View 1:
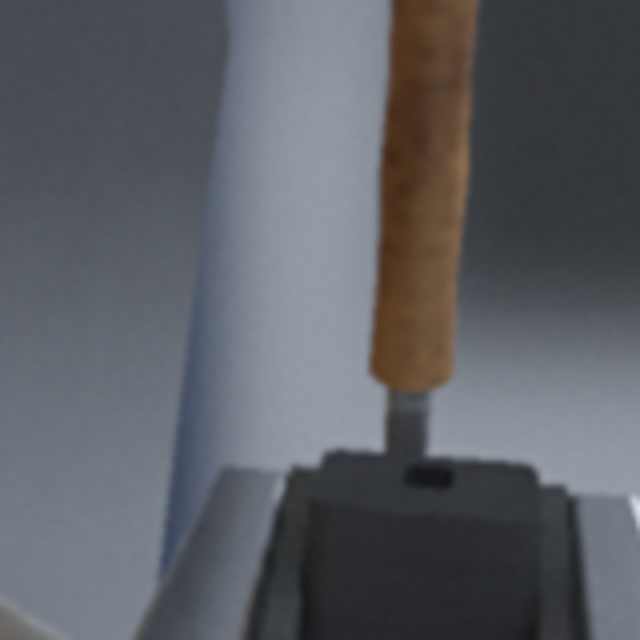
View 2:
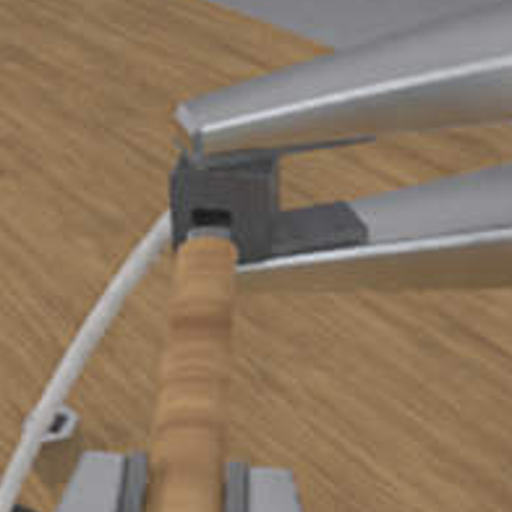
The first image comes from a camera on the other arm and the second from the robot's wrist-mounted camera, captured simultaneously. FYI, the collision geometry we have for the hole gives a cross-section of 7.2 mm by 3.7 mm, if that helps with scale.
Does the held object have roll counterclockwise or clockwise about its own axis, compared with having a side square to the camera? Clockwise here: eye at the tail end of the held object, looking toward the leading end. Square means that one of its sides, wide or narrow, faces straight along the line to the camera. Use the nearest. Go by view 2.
Counterclockwise

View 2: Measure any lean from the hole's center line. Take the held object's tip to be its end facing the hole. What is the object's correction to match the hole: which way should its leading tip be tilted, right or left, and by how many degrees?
Right, 8 degrees

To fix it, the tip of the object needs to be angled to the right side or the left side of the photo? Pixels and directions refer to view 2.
It needs to be angled to the right side.

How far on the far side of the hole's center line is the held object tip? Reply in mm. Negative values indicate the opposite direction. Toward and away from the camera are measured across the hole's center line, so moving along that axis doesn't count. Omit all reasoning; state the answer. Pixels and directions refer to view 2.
1.8
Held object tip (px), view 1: (406, 440)
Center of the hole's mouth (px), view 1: (428, 476)
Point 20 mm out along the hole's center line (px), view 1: (448, 215)
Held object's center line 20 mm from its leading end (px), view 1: (422, 181)
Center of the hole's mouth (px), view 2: (211, 218)
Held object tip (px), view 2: (209, 236)
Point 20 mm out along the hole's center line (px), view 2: (187, 280)
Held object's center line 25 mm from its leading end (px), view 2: (201, 320)
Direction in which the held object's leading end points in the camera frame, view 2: [0.05, -0.54, 0.84]
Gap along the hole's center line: 2.7 mm
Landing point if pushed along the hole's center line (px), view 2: (212, 228)
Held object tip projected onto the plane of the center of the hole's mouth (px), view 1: (403, 475)

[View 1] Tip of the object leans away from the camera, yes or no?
Yes

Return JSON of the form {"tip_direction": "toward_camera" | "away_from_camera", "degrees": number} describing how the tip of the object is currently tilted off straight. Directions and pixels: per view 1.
{"tip_direction": "away_from_camera", "degrees": 8}

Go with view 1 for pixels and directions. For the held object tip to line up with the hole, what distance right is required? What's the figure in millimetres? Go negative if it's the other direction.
1.9

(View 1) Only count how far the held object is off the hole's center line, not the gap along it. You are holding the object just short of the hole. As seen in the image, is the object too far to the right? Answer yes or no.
No
